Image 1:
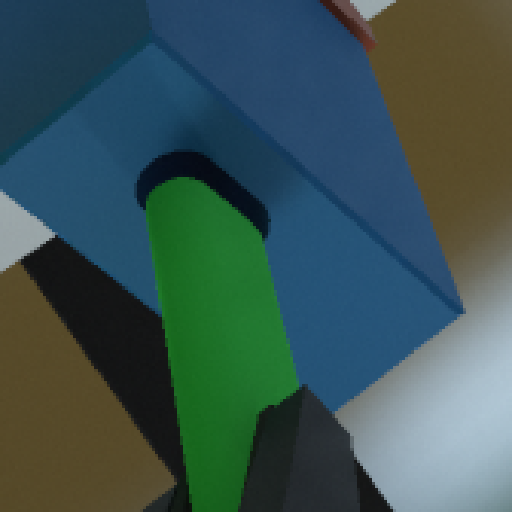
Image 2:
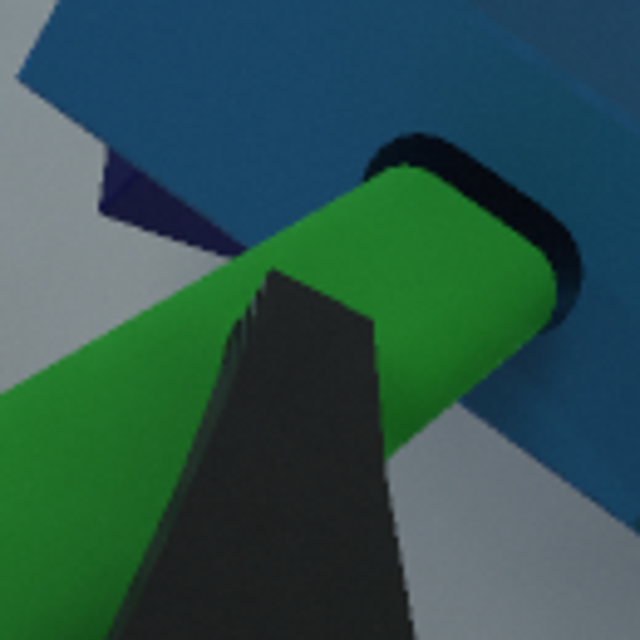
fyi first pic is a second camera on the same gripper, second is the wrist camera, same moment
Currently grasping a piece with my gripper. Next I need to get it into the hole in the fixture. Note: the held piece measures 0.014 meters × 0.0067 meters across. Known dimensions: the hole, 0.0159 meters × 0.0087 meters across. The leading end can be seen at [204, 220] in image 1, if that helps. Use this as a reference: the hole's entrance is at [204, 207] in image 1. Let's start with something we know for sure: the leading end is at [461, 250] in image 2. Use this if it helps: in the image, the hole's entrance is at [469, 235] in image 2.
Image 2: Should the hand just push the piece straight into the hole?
Yes. It's lined up and straight, so guide it straight in.
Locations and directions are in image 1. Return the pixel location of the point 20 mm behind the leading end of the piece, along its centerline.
[231, 354]
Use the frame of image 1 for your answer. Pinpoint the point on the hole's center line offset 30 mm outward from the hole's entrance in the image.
[246, 413]
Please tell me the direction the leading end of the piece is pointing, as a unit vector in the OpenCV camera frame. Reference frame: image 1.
[-0.23, -0.47, 0.85]
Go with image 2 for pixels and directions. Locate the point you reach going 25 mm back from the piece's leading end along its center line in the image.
[303, 360]
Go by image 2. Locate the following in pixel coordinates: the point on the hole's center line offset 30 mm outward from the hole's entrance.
[278, 366]
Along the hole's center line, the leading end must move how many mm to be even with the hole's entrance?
2.7 mm
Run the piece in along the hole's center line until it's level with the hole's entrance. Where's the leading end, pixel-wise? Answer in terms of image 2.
[476, 240]
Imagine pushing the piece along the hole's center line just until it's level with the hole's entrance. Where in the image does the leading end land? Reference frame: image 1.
[200, 204]
